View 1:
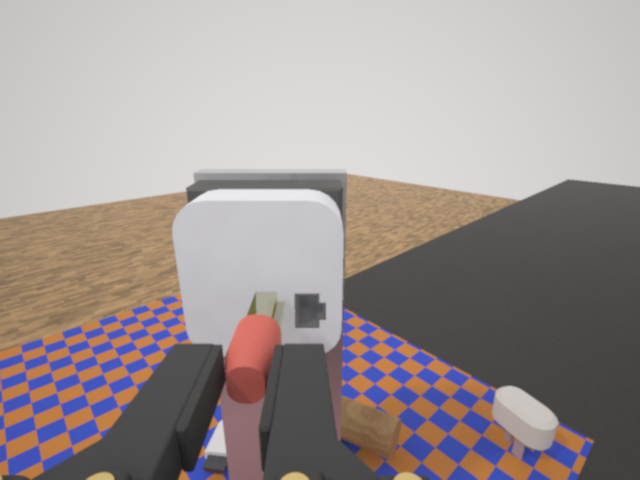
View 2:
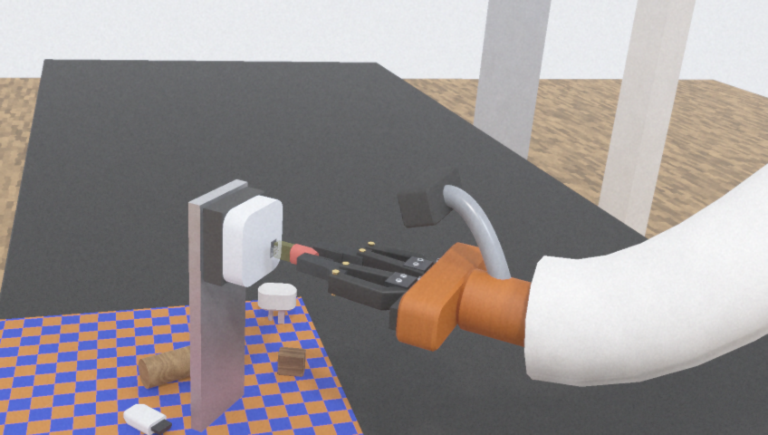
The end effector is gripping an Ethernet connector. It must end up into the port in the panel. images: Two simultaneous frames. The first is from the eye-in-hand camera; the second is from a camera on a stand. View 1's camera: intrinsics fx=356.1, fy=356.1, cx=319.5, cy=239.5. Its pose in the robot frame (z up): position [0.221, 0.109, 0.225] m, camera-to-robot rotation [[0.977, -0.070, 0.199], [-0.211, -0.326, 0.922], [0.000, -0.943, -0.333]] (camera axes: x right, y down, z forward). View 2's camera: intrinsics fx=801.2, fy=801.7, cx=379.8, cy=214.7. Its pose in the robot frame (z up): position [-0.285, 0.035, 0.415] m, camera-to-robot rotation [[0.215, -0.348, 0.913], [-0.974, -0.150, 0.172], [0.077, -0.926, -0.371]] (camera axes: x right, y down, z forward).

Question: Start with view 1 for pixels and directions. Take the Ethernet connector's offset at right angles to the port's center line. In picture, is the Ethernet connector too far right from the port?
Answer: No
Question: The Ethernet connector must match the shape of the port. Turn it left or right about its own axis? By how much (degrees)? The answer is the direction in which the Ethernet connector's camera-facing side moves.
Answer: Left, 2°
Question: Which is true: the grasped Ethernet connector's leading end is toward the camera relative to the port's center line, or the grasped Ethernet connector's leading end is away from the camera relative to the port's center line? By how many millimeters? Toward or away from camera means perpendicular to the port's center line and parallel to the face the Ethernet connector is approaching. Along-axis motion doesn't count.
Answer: Toward, 4 mm
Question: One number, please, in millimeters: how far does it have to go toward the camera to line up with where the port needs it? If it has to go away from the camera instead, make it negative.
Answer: -4 mm
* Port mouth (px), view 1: (307, 311)
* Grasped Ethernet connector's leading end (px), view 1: (267, 308)
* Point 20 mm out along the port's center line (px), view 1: (304, 347)
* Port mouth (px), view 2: (273, 248)
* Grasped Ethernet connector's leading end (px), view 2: (275, 248)
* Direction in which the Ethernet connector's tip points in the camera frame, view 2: [-0.91, -0.22, 0.36]
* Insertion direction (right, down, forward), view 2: [-0.91, -0.22, 0.36]
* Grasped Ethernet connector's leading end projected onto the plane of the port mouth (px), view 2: (265, 245)
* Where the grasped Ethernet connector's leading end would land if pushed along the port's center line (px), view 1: (270, 293)
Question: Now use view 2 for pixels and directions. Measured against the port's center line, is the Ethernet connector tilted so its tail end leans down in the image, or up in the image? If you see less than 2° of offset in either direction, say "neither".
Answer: neither
